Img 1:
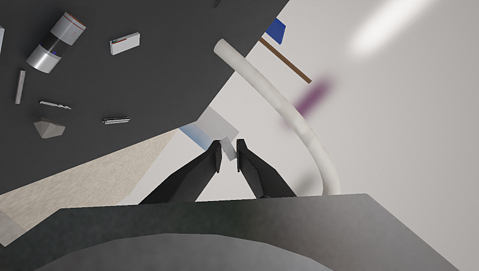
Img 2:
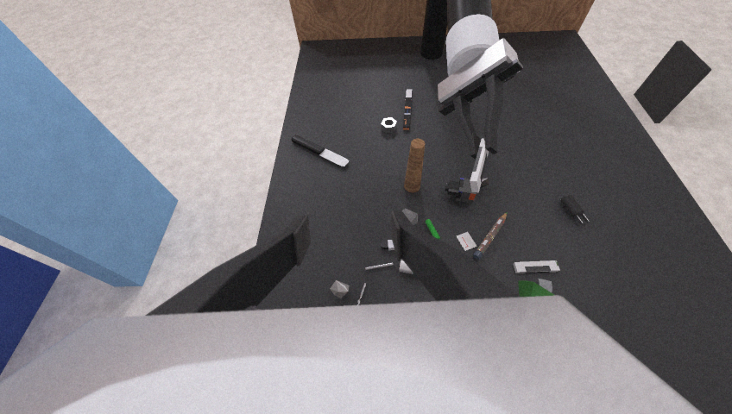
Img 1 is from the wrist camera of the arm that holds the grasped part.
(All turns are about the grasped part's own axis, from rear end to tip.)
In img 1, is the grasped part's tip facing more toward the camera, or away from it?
Away
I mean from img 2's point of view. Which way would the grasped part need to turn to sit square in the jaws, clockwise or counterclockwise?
Counterclockwise
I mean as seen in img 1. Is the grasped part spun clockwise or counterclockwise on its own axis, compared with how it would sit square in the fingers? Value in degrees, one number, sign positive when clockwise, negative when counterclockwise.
-26
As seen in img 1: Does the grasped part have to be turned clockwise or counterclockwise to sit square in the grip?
Clockwise
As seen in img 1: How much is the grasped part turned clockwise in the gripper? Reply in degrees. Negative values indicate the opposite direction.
-26
